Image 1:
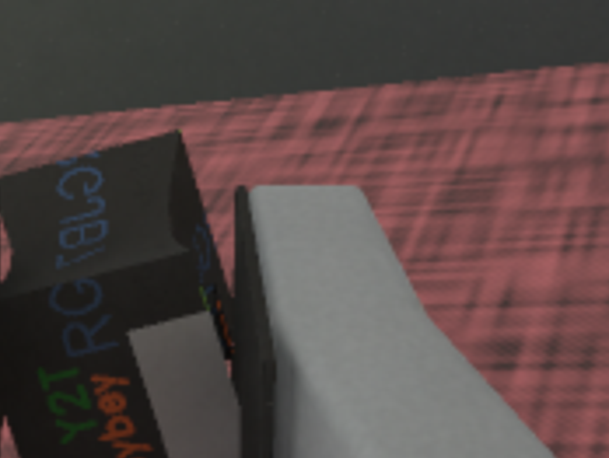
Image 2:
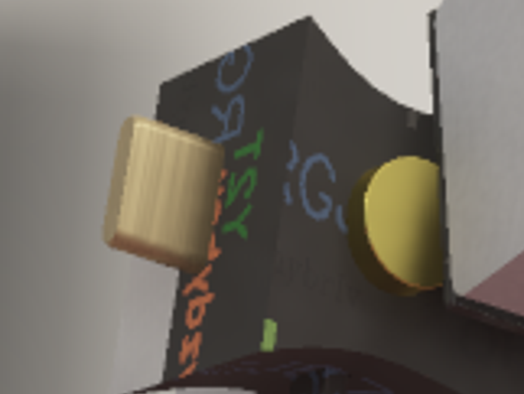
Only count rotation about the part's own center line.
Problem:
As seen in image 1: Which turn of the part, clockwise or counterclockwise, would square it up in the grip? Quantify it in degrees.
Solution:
16.1° clockwise
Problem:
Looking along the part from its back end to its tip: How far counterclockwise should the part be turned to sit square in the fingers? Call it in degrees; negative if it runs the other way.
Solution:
-16.1
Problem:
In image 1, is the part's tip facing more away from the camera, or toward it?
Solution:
away
